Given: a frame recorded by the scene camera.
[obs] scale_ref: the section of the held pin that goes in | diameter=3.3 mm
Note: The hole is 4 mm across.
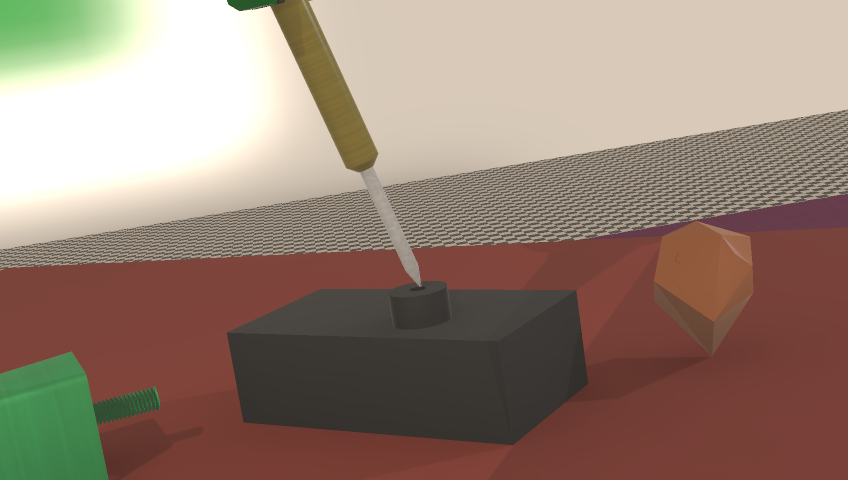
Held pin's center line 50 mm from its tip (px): [330, 93]
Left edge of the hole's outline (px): [409, 290]
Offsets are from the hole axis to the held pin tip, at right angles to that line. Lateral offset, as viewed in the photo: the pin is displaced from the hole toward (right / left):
Right
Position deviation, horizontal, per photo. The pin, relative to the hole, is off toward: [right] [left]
Right
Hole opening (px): [417, 288]
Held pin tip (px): [420, 286]
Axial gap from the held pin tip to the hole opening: 1 mm
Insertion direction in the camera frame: [0.15, 0.97, 0.20]
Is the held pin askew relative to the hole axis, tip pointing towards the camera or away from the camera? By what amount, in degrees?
Away, 3°
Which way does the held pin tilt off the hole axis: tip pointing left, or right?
Right
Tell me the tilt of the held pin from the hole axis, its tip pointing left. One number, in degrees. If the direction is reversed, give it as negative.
-15
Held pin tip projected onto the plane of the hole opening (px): [420, 289]
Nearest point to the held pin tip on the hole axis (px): [417, 286]
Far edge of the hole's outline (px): [417, 286]
